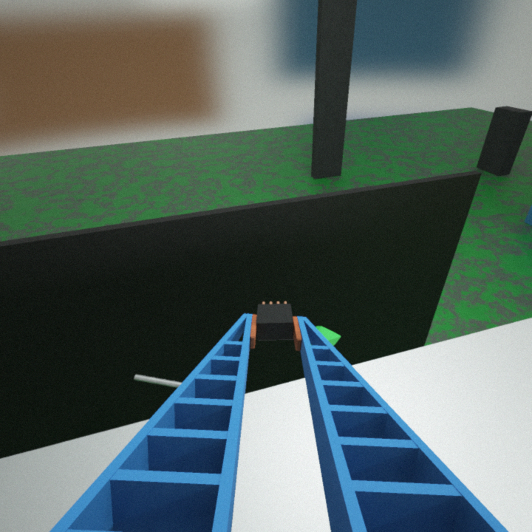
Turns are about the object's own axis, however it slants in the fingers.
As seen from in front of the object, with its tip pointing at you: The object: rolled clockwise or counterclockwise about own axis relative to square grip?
Clockwise
